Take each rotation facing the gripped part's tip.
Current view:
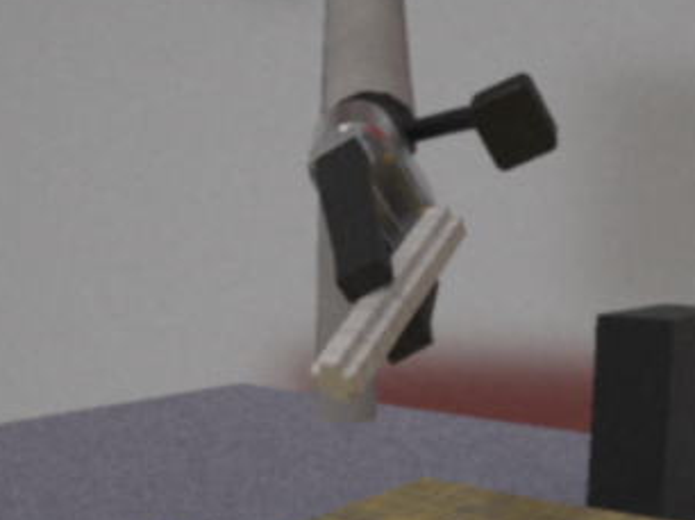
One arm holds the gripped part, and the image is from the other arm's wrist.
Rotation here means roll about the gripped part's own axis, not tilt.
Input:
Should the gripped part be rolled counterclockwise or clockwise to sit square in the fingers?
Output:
Counterclockwise

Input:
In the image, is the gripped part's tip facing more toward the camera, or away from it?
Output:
Toward

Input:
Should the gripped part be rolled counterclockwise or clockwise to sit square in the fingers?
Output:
Counterclockwise
